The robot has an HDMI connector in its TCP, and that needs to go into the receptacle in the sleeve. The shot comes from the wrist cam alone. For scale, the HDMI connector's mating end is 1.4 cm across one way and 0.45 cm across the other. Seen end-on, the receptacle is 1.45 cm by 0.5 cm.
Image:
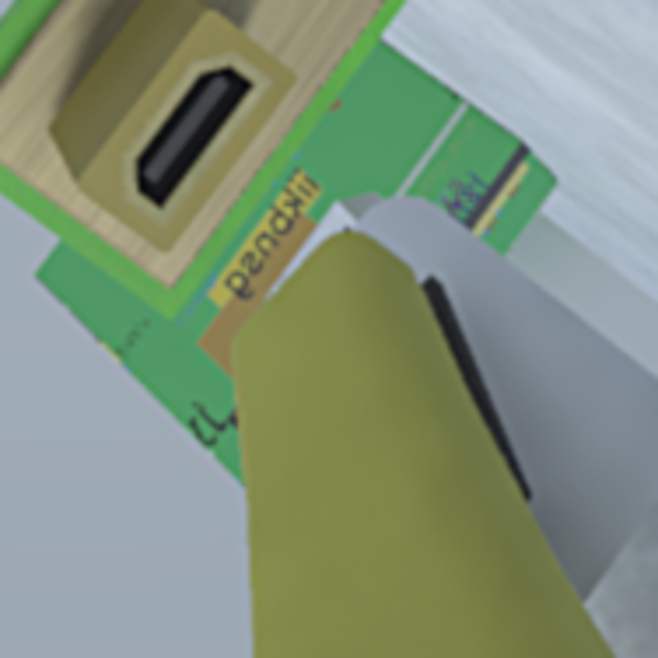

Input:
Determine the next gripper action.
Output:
It's lined up and straight, so guide it straight in.

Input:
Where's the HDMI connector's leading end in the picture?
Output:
(317, 278)

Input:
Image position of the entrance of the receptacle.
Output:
(188, 131)

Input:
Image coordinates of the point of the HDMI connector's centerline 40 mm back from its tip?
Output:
(608, 603)

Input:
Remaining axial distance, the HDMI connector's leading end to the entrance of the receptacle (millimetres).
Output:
38.4 mm

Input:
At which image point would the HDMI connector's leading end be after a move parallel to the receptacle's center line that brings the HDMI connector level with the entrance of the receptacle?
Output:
(190, 132)
